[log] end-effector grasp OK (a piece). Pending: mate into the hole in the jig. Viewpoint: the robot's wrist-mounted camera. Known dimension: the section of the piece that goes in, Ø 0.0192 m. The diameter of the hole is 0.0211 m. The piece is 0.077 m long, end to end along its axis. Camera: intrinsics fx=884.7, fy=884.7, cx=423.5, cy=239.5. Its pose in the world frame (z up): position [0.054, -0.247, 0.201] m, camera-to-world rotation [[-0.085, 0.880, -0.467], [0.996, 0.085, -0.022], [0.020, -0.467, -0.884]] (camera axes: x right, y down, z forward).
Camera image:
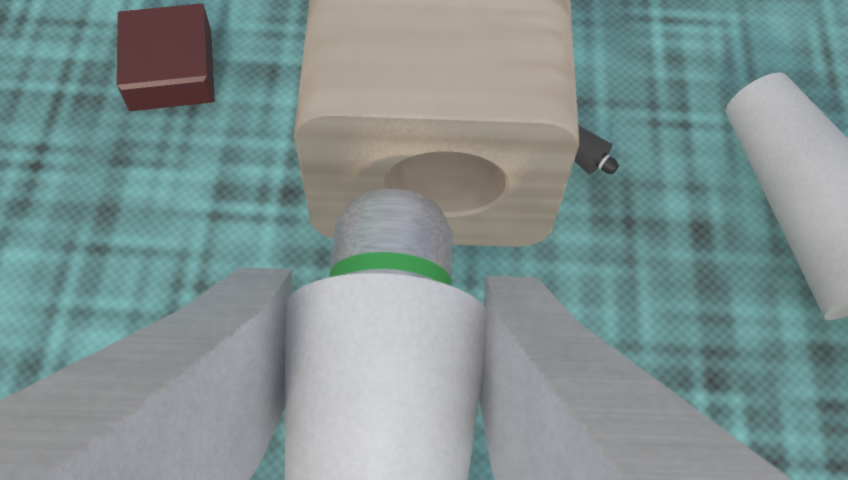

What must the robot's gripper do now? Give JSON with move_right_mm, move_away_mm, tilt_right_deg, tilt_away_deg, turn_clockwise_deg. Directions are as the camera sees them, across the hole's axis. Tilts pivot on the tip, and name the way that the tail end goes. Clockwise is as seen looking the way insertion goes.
{"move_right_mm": 8.6, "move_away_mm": 8.1, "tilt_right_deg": 1, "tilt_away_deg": 0, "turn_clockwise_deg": 0}
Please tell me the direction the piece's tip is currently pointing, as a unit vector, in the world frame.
[-1.00, -0.04, -0.01]
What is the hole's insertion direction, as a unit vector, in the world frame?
[-1.00, -0.06, 0.00]
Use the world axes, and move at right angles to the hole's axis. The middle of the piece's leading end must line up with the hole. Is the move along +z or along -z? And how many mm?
-z, 8.0 mm
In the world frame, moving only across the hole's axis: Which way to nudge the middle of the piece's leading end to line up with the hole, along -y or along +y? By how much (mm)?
+y, 8.6 mm
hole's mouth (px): [446, 186]
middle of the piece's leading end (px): [395, 213]
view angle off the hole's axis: 58.6°
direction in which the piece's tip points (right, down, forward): [0.05, -0.88, 0.47]
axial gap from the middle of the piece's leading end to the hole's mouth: 10.5 mm
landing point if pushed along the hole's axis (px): [397, 159]
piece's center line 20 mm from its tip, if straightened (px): [389, 326]
